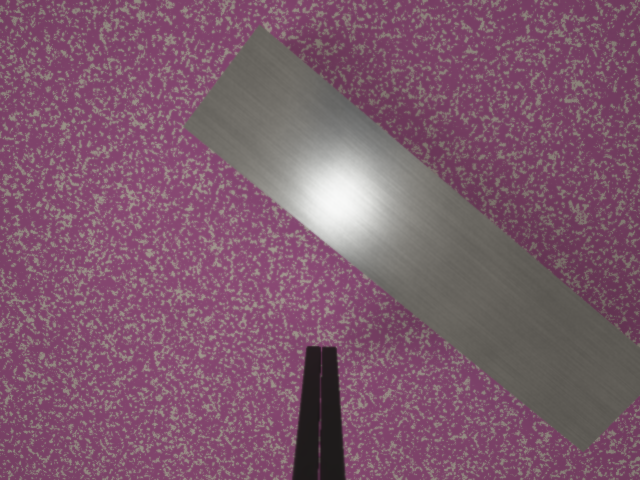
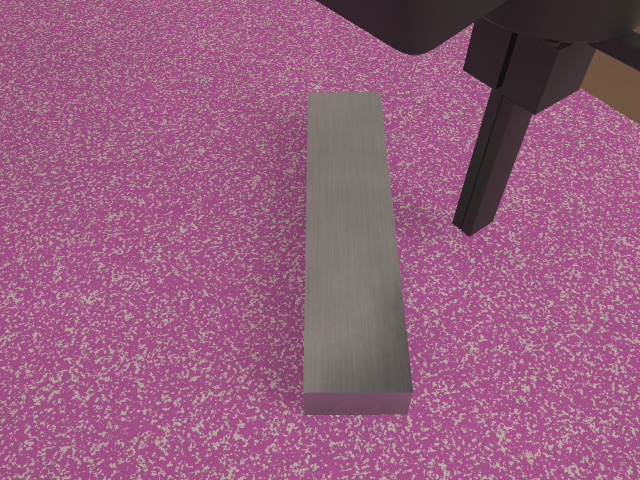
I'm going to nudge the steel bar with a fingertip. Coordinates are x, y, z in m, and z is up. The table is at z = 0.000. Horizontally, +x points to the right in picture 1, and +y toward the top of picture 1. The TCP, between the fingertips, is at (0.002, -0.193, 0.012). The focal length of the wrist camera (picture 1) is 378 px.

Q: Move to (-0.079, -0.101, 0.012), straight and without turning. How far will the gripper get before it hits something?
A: All the way
